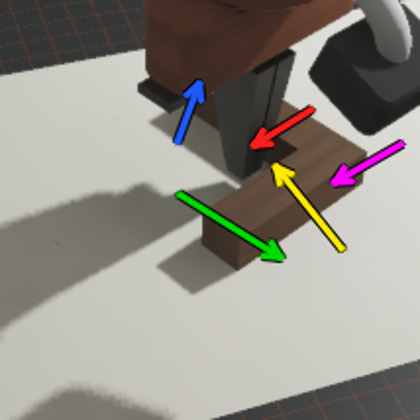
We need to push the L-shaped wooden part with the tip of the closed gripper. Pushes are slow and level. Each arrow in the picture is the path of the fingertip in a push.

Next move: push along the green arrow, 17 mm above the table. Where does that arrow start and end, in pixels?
From [179, 194] to [280, 257]

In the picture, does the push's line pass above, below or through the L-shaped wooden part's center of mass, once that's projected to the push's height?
Below it

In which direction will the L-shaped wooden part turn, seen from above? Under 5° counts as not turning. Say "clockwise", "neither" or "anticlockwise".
anticlockwise
